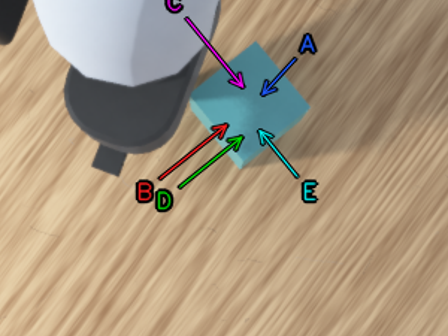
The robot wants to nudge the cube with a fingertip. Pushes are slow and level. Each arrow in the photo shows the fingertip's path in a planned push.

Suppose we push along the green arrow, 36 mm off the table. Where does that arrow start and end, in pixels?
From [179, 187] to [241, 137]

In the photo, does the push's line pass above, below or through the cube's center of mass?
Below it

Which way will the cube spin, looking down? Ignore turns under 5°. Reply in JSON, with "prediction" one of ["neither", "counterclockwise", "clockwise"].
{"prediction": "counterclockwise"}
